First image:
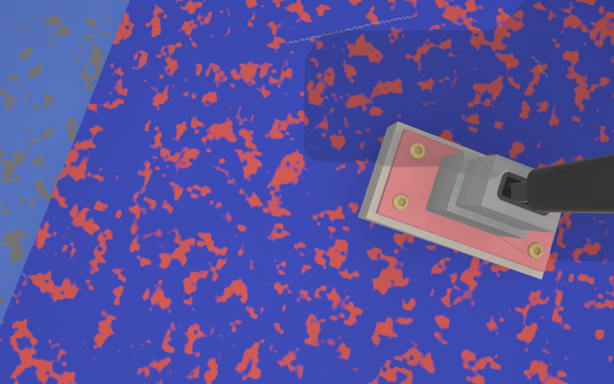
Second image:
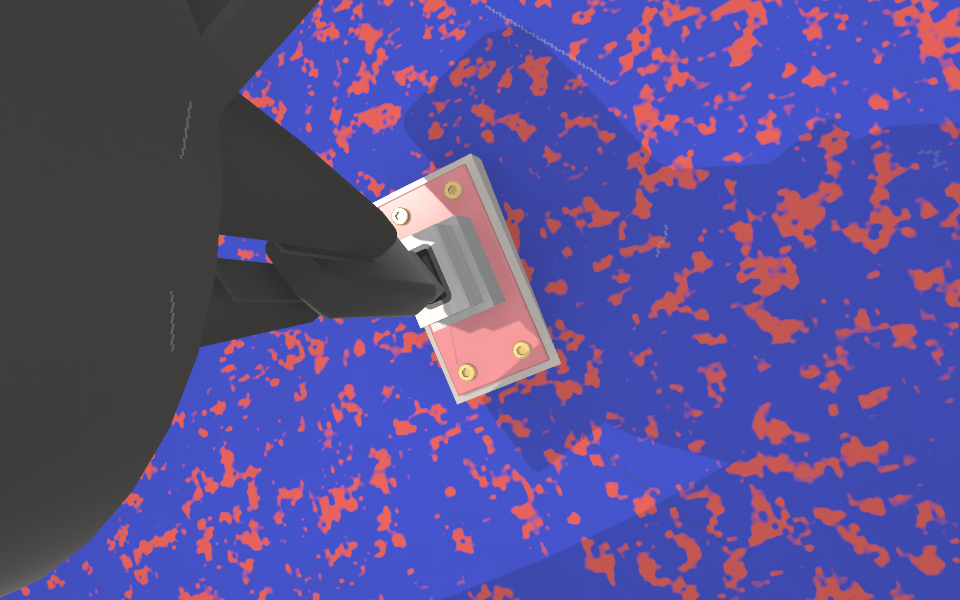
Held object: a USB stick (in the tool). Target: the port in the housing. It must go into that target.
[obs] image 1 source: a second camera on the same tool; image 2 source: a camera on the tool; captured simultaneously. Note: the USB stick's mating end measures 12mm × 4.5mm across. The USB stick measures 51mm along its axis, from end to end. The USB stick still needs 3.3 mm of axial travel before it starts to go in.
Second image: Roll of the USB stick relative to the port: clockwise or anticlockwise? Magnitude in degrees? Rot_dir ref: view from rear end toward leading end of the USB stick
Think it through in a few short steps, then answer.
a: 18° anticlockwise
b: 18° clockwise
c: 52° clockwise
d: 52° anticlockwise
Across its leading end, its midline runs from (416, 283) to (430, 270)
Matched to the port, that would run from (414, 281) to (431, 273)
So it's rolled about 18° anticlockwise
Answer: a

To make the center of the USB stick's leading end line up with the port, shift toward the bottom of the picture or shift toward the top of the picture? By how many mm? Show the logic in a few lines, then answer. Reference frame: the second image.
Leading end at (423, 277), port at (427, 276)
Gap along the axis ≈ 3.3 mm
Pushed straight in, it lands at (427, 276)
Its miss has a component of 0.1 px toward the top of the picture
Scale that way ≈ 4.26 px/mm
Offset = 0.1 / 4.26 = 0.0 mm
Answer: 0.0 mm

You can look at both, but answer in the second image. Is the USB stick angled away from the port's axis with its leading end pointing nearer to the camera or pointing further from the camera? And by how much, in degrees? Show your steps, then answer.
If it were straight, the USB stick would be seen about 19° from end-on
It's seen about 23° from end-on
Its rear end leans 23 - 19 = 4° further from the camera, so its leading end points nearer to the camera
Answer: 4° nearer

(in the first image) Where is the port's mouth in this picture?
(526, 193)

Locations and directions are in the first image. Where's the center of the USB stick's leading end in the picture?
(535, 193)

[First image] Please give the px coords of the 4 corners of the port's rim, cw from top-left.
(506, 176), (550, 192), (545, 211), (501, 195)

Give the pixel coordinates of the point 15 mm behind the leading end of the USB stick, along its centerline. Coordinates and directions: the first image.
(576, 189)

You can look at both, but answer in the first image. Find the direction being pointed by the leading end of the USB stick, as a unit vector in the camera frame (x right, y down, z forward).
[-0.02, 0.05, 1.00]

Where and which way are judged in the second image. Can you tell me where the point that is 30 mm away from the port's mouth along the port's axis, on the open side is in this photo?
(376, 283)

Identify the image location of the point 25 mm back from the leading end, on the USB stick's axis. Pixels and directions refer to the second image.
(372, 271)

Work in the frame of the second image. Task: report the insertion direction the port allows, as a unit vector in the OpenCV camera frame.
[0.24, -0.08, 0.97]

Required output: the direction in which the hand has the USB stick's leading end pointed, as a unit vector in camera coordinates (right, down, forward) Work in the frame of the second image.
[0.31, 0.01, 0.95]

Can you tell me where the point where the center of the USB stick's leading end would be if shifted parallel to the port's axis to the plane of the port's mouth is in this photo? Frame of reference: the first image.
(526, 193)
